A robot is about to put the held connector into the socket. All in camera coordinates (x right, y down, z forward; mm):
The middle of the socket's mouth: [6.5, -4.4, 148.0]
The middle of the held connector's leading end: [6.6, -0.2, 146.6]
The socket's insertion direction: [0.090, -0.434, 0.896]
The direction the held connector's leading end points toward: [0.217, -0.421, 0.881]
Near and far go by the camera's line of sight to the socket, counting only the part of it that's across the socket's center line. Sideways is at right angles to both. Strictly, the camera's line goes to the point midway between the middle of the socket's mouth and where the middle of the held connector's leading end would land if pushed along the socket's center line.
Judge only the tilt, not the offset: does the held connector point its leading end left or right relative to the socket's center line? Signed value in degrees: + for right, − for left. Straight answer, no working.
7
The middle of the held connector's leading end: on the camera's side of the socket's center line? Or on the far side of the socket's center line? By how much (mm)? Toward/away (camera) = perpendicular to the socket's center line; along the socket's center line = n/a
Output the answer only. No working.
3.2 mm to the far side
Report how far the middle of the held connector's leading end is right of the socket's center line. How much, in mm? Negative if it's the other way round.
0.6
